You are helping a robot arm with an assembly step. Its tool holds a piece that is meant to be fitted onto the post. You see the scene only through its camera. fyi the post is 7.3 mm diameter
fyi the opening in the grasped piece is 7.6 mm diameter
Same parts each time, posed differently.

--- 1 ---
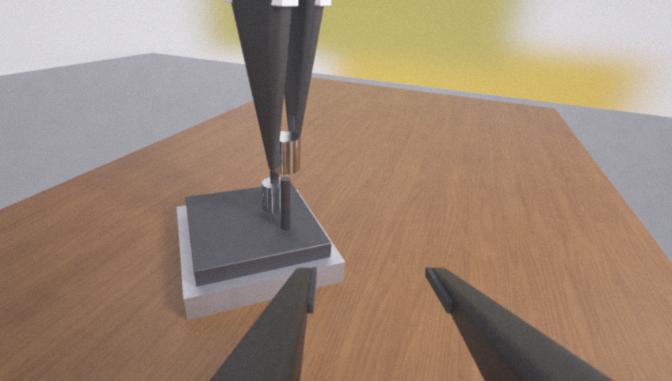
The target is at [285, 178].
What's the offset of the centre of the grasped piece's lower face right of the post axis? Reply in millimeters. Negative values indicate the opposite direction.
0.0
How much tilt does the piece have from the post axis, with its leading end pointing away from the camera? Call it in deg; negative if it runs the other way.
0
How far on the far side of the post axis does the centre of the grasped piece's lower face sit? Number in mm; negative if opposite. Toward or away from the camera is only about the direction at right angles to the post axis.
0.0

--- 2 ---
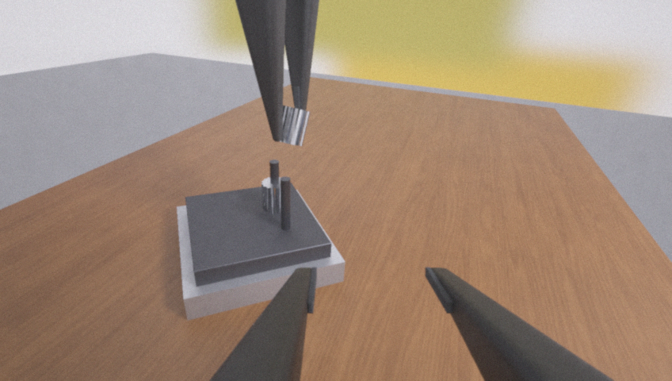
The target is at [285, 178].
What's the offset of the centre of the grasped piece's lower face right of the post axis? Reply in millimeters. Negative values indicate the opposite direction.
1.8
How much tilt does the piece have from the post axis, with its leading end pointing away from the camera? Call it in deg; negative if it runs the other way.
-16
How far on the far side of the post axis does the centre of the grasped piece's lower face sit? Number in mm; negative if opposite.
4.3

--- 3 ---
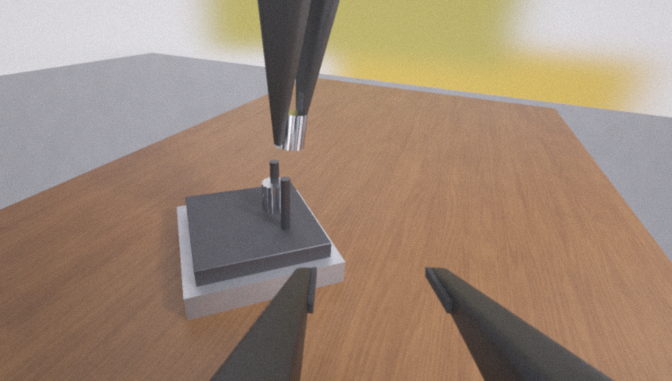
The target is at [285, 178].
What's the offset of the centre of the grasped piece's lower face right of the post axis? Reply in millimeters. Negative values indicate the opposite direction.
2.6
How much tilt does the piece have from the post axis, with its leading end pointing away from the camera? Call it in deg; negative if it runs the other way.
-5
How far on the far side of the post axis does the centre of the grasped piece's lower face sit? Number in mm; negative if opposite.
5.5

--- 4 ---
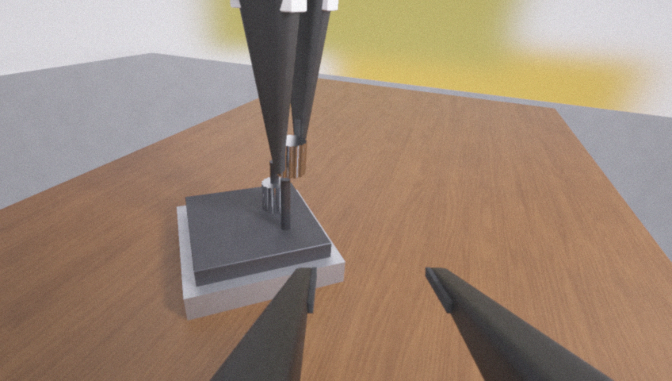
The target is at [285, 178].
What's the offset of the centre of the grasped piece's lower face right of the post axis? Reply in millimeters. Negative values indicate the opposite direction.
3.6
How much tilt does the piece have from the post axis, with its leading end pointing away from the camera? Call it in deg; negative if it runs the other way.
1
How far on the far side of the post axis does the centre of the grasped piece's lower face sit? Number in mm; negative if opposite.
-1.3

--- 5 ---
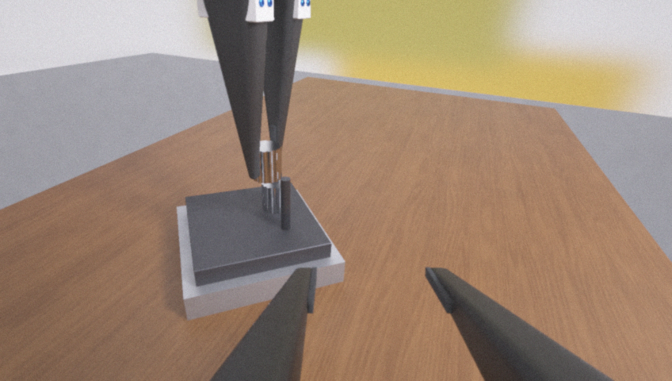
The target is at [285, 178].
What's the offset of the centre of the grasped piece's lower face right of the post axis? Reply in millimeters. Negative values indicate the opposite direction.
-12.7
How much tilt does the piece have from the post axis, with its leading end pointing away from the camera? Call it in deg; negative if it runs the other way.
0
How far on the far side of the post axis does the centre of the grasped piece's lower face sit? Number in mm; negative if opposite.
2.2

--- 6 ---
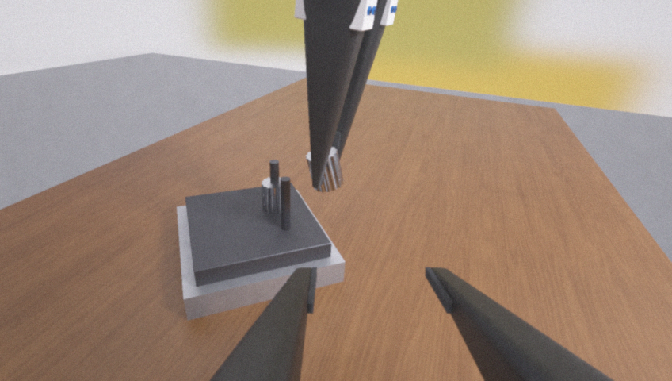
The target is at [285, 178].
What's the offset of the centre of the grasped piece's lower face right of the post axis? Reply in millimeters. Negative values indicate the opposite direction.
30.0
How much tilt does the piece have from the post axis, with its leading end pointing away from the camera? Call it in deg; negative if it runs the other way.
2
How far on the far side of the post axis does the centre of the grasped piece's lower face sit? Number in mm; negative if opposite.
-12.1

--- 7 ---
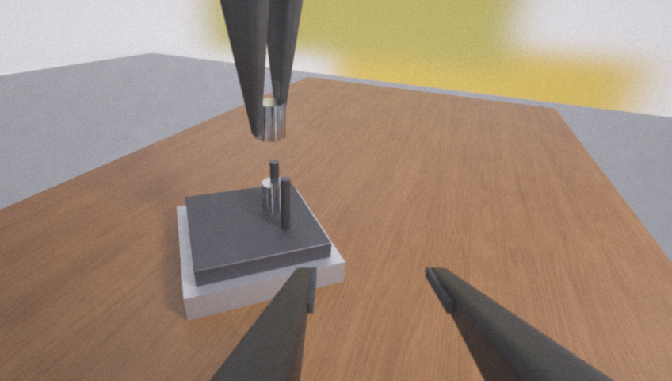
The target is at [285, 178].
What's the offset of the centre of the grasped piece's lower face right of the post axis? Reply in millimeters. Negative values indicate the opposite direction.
-9.7
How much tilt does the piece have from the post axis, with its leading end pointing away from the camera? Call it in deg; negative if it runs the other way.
0
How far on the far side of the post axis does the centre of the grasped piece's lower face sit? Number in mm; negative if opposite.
3.8

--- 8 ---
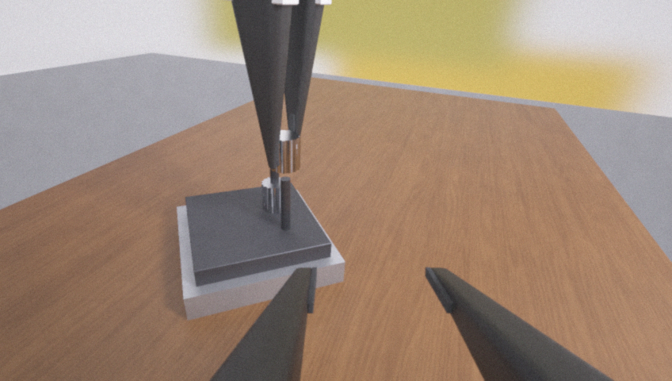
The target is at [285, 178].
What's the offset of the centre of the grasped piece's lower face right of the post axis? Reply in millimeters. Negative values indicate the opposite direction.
0.0
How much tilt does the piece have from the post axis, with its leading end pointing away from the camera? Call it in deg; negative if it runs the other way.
0
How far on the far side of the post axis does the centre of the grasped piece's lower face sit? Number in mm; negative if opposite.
0.0
